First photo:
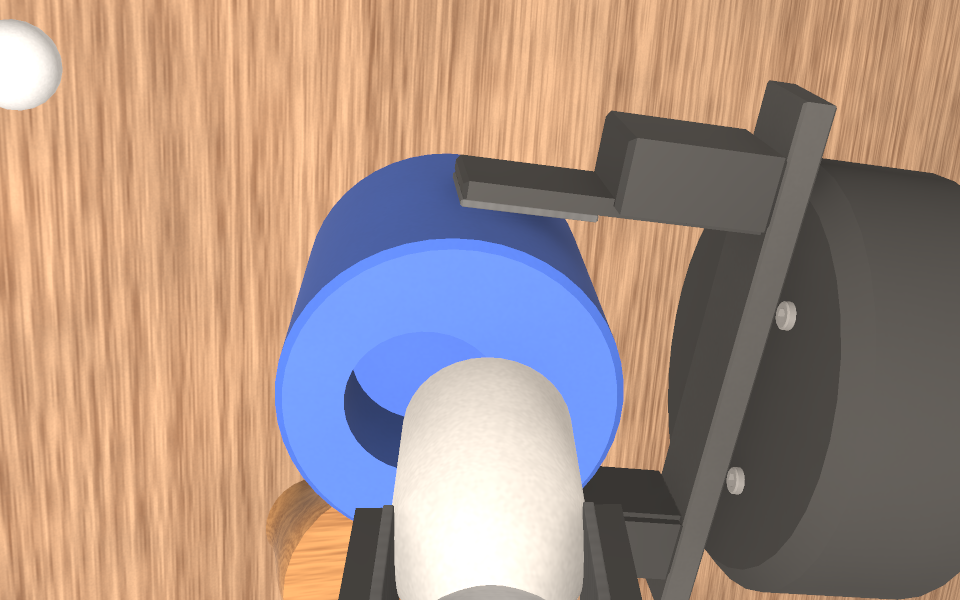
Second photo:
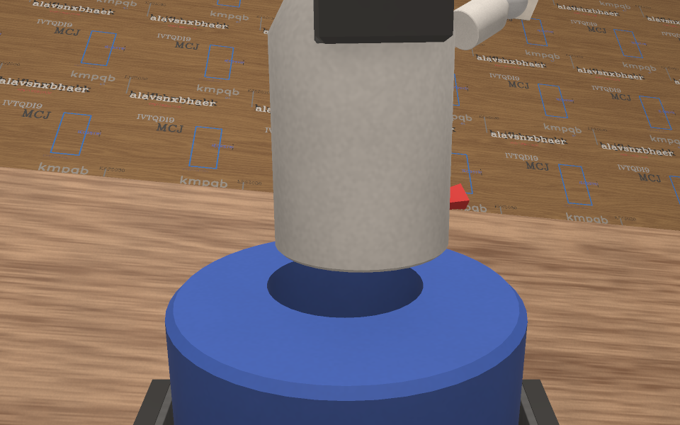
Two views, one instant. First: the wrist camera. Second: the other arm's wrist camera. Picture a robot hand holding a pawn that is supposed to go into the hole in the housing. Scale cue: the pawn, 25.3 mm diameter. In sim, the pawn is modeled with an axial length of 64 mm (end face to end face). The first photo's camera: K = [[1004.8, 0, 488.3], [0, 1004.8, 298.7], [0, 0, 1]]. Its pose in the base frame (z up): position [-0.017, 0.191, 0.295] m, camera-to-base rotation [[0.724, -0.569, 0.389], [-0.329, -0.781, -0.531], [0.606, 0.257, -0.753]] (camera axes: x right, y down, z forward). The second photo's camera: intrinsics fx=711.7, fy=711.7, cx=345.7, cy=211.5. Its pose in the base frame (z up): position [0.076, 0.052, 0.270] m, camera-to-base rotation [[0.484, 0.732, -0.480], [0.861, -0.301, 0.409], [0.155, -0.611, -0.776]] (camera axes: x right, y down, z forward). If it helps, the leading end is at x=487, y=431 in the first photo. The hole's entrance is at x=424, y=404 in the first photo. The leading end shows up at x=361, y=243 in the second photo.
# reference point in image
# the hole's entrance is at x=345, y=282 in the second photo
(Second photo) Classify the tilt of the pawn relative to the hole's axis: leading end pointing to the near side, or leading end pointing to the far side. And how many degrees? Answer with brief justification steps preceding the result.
Leading end at x=361, y=243
20 mm back along its center line: x=361, y=106
If it were straight, that would be at x=362, y=107
The difference has a component of 1.2 px to the far side
At about 1.28 px/mm, that's 1.2 / 1.28 = 0.9 mm
Its back end leans asin(0.9 / 20) = 3° that way, so its leading end points to the near side
Final answer: near side, 3°
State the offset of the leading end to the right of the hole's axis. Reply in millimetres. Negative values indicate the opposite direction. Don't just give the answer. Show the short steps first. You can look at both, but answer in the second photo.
Leading end at x=361, y=243, hole at x=345, y=282
Gap along the axis ≈ 10.4 mm
Pushed straight in, it lands at x=361, y=307
Its miss has a component of 16.0 px right
Scale that way ≈ 6.34 px/mm
Offset = 16.0 / 6.34 = 2.5 mm
Final answer: 2.5
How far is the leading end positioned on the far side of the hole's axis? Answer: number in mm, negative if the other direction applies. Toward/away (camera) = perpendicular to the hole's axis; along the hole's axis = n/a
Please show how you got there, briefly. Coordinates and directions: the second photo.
The second photo: leading end at x=361, y=243, hole at x=345, y=282
The first photo: leading end at x=487, y=431, hole at x=424, y=404
Let g be the gap along the axis, d the offset away from the second photo's camera, and s the offset to the right in the second photo
s ≈ 2.5 mm
In the second photo it looks 5.7 mm out along the axis: 0.91 g + 0.41 d = 5.7
In the first photo it looks 9.4 mm across the axis (right is positive): -0.99 d + 0.14 s = 9.4
Solving: g = 10.4 mm, d = -9.1 mm
Final answer: -9.1
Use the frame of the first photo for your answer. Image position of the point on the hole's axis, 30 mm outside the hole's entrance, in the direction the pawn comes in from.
x=423, y=516
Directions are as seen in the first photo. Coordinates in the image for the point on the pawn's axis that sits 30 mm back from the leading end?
x=489, y=558
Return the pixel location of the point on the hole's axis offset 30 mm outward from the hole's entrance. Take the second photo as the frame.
x=345, y=99
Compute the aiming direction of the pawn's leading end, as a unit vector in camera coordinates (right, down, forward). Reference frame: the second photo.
[0.01, 0.96, 0.27]
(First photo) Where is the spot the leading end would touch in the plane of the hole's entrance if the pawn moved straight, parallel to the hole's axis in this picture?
x=483, y=397
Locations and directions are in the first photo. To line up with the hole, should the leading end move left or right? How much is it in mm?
left, 9.5 mm
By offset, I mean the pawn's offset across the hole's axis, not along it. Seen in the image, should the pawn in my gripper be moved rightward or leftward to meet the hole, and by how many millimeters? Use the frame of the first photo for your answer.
Leftward, 9.5 mm
